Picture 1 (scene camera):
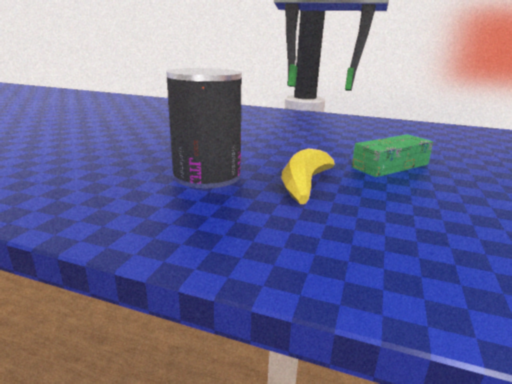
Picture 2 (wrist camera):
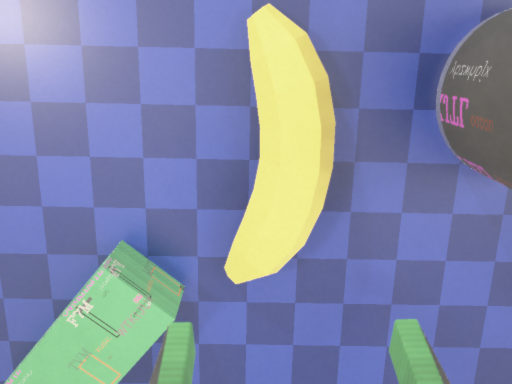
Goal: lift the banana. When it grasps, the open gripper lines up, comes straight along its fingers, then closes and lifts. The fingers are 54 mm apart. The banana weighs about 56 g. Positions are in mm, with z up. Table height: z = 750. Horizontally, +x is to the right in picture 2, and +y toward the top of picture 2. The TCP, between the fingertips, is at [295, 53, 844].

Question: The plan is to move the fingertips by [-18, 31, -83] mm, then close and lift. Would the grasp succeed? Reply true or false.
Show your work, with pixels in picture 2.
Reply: Open fingertips: [173, 161] and [299, 160]
Their height above the table: 11 mm
Way in: a finger hits the banana at [313, 192].
Answer: false
